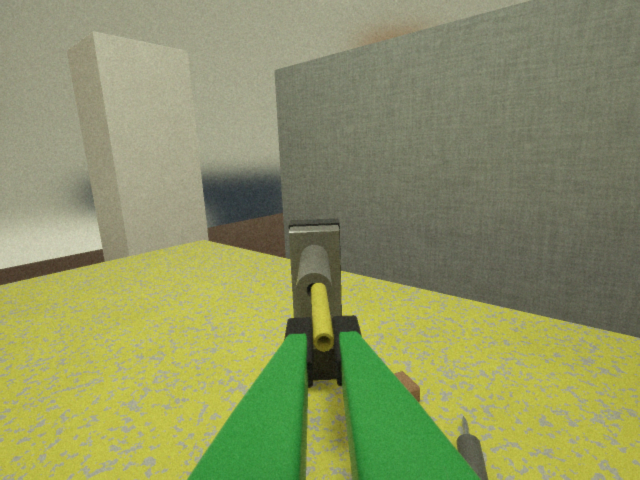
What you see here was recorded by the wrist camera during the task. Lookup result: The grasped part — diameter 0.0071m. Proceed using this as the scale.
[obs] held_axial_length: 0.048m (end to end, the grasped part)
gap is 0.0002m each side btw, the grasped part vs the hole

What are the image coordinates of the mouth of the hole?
(314,290)
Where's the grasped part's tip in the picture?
(318,289)
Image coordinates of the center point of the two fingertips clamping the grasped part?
(322,327)
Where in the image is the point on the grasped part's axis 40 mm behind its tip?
(322,330)
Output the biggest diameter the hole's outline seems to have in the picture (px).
15 px
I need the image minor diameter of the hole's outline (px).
14 px
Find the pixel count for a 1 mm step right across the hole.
2.1
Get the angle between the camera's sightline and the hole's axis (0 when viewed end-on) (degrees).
22°
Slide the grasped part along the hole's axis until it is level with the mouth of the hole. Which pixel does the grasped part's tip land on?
(318,286)
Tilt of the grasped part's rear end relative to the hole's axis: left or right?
Right
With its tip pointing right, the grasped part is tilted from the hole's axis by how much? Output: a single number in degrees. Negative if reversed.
-2
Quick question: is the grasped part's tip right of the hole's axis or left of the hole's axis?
Right
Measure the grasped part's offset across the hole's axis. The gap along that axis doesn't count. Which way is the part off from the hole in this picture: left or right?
right
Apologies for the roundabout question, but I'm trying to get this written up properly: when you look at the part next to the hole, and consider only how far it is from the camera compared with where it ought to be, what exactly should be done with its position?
Move it farther from the camera
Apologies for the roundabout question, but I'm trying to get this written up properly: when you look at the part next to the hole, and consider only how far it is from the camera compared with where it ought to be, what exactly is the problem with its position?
It's too close to the camera
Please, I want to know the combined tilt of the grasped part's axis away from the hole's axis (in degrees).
2°
